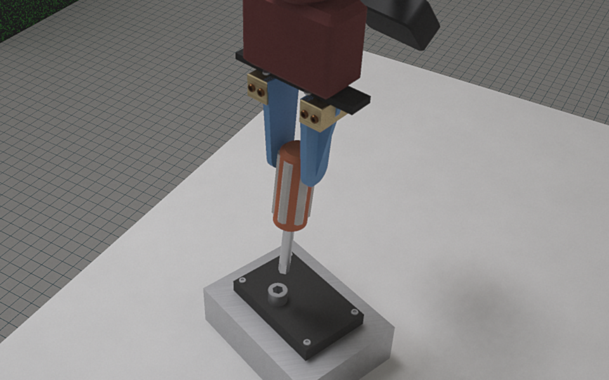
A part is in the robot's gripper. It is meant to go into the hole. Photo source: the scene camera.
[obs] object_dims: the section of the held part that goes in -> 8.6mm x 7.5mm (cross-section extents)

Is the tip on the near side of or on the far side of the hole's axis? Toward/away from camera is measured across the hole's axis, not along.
near side
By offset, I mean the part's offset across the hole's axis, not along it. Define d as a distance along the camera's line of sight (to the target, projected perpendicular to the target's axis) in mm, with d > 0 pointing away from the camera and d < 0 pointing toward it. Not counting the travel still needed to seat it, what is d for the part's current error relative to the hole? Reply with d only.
-4.9
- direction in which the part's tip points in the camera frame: [-0.10, 0.76, 0.64]
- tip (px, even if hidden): (283, 270)
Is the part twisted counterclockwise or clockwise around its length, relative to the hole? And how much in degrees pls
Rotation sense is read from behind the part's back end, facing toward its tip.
Hard to tell from this view: somewhere between 16 deg clockwise and 14 deg counterclockwise. I'd look again from closer, or from another side.
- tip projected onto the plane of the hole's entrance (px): (283, 294)
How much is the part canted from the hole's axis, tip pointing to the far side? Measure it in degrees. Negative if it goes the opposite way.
0
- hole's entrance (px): (277, 289)
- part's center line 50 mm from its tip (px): (289, 223)
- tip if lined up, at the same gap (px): (278, 266)
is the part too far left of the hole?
no
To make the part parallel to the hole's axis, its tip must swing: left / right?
right
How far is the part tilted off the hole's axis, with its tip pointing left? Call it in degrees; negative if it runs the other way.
4
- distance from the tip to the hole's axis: 6.6 mm
